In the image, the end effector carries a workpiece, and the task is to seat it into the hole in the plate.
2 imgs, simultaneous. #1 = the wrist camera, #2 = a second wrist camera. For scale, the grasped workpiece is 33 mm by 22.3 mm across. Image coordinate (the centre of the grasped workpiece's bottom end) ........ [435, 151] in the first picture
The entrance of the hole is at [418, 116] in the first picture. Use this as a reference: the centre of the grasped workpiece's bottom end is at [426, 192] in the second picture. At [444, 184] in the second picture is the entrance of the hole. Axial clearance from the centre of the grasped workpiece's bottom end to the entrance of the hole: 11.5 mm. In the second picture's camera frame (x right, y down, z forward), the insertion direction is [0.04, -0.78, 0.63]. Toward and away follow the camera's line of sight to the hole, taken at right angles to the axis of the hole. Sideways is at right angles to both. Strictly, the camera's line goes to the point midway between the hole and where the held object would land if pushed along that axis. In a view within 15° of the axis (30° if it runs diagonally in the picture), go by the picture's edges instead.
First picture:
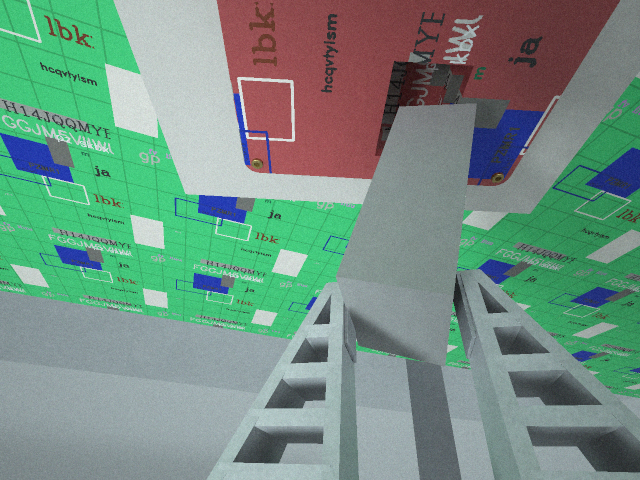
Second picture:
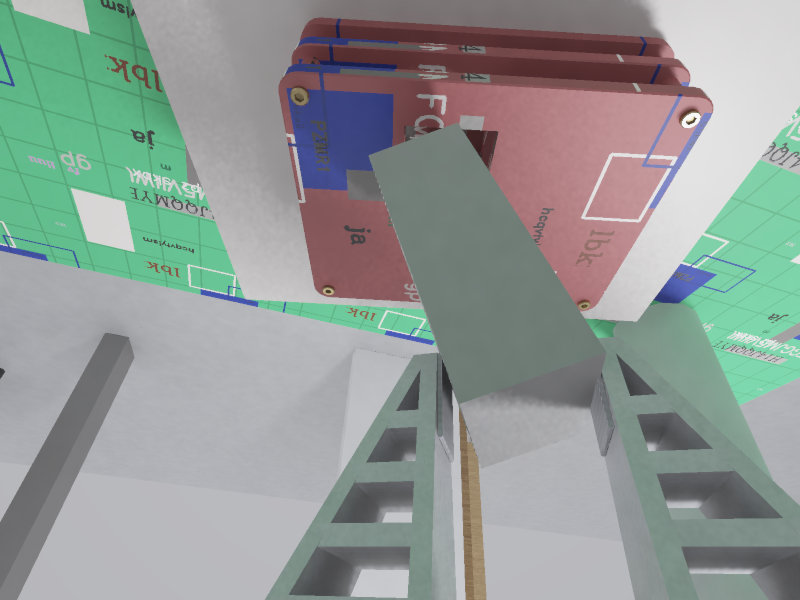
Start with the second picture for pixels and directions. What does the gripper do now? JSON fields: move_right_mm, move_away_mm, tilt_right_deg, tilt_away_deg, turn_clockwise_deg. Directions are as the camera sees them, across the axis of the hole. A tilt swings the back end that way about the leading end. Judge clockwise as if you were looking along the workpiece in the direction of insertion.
{"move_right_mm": 5.0, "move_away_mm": 6.2, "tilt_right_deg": -17, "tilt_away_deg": 0, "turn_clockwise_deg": 16}
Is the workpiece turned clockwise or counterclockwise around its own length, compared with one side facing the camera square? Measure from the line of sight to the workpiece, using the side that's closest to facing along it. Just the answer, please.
clockwise
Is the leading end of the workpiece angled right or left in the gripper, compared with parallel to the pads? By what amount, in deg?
17 degrees left
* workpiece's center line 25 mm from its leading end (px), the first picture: [423, 201]
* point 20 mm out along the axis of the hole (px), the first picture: [427, 151]
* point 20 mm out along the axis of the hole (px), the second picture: [445, 231]
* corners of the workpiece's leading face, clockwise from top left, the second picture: [368, 155], [457, 122], [473, 222], [401, 248]
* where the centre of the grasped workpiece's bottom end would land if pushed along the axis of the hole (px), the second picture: [426, 166]
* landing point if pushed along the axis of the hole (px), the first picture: [429, 131]
